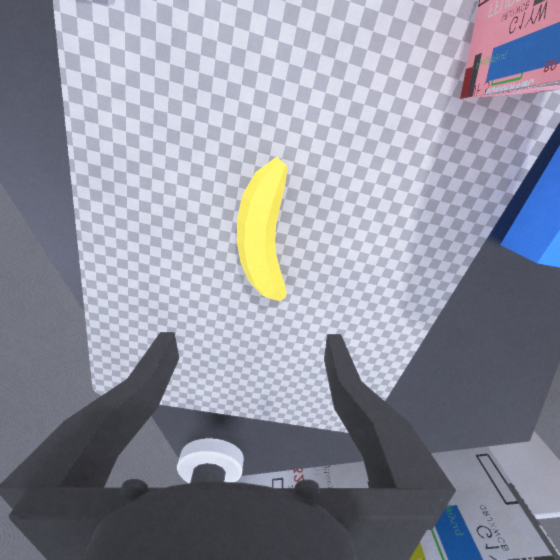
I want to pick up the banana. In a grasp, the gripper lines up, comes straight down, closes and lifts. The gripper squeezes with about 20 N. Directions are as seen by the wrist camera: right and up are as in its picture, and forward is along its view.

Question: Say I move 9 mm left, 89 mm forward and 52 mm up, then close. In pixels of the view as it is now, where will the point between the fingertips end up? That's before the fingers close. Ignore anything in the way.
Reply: (252, 250)

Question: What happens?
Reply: The fingers miss it, and close on air.

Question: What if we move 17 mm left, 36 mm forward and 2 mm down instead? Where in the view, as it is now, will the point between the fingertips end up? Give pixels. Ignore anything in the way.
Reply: (228, 334)

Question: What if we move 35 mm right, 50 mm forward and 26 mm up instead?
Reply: (315, 285)
